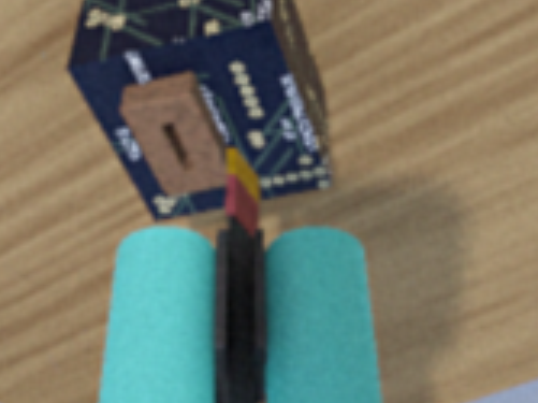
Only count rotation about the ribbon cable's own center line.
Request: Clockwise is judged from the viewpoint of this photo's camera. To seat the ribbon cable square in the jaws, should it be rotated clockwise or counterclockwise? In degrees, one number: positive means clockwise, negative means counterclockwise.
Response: +21

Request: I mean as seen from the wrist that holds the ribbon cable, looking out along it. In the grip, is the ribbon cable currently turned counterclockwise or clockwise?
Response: counterclockwise

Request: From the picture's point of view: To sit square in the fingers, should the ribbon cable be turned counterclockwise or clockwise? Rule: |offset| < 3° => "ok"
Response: clockwise

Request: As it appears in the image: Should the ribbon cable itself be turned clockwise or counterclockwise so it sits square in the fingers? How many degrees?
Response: 21° clockwise
